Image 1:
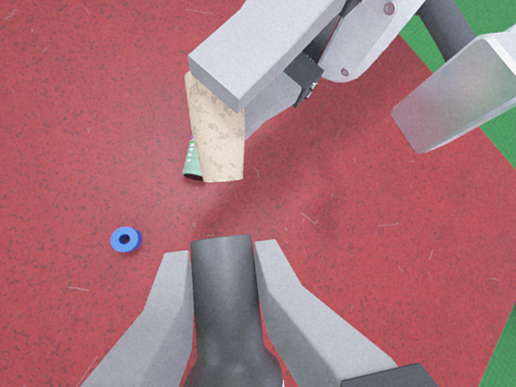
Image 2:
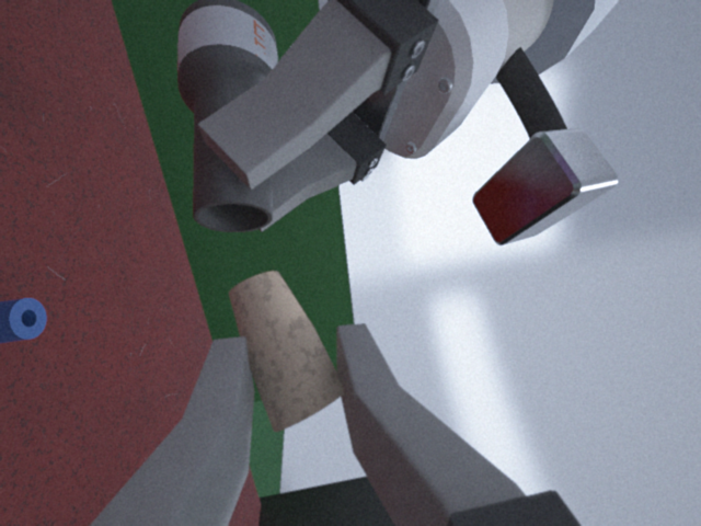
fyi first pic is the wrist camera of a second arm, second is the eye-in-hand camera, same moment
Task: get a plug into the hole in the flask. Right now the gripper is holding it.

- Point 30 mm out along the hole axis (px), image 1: (214, 164)
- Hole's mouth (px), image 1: (221, 237)
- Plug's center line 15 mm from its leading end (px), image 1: (219, 140)
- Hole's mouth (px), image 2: (234, 218)
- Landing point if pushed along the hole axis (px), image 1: (228, 236)
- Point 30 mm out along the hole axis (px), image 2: (237, 315)
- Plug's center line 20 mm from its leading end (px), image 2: (283, 348)
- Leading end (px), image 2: (254, 283)

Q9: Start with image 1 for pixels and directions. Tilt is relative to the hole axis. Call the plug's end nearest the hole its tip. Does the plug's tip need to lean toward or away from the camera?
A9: It needs to lean toward the camera.
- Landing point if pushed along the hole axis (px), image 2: (251, 214)

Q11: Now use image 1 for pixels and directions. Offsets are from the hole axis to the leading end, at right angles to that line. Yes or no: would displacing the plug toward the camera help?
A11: No

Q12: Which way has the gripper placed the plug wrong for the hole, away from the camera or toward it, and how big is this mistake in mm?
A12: Toward the camera, 5.3 mm.
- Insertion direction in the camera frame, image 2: [-0.12, -0.95, 0.28]
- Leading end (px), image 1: (223, 179)

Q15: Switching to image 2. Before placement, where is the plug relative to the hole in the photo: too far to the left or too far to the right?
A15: It's too far to the right.

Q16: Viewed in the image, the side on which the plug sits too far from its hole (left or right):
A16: Right
